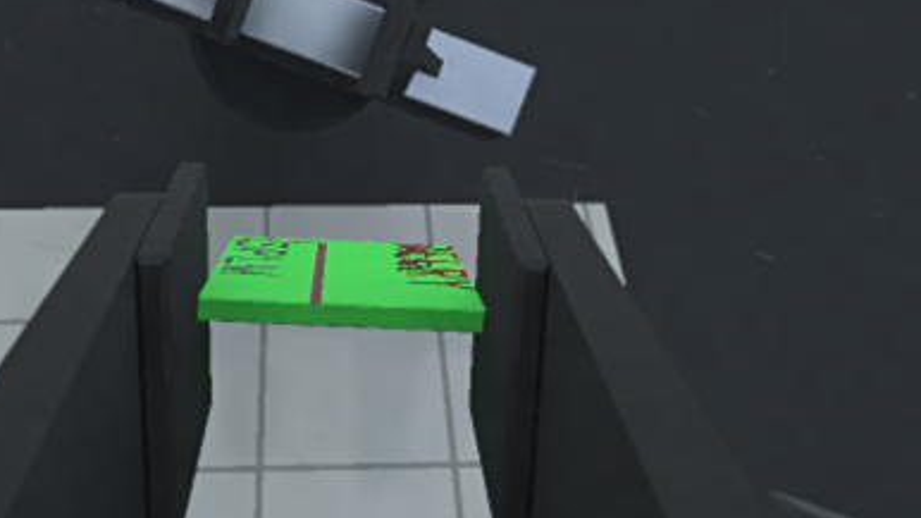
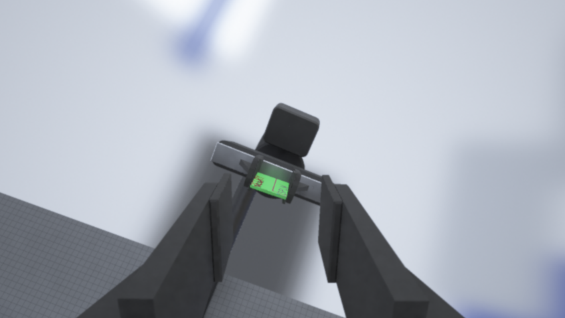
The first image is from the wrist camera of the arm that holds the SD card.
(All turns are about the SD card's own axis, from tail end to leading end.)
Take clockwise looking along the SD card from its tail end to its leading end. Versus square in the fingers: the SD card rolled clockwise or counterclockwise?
clockwise

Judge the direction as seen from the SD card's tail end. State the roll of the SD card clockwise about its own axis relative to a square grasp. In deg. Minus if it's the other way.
2

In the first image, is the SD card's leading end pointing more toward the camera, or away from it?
away
